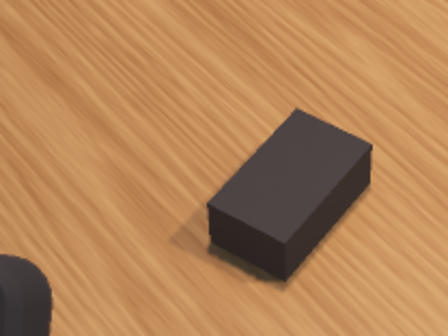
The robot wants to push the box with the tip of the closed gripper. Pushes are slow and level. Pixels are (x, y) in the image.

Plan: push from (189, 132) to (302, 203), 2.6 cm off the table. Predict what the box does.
It slides, and turns counterclockwise by about 50° (seen from above).
